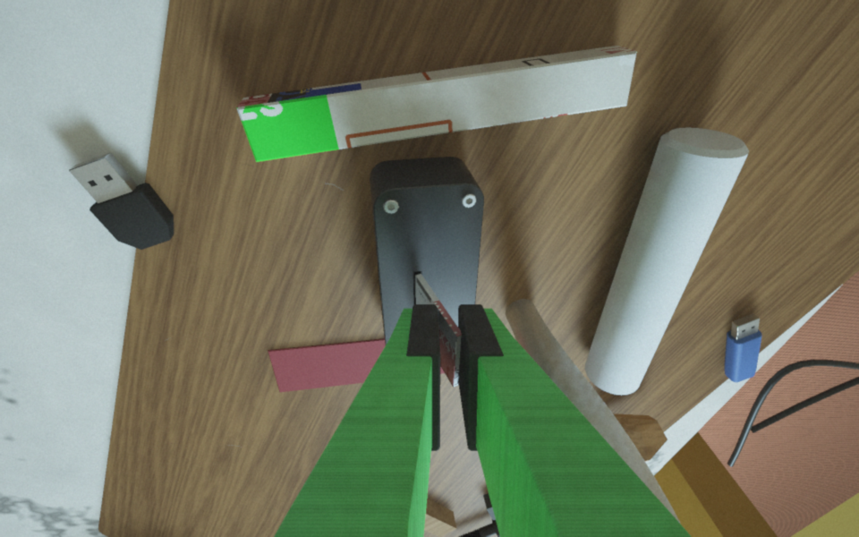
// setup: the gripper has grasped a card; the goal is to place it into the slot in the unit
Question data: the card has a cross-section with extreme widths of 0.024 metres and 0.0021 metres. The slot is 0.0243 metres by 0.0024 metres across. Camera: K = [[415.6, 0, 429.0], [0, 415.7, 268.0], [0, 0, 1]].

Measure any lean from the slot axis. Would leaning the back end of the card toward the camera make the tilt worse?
No
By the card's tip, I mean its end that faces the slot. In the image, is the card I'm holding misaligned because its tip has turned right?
No
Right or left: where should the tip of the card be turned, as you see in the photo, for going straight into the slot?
right
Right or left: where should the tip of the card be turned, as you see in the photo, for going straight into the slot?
right
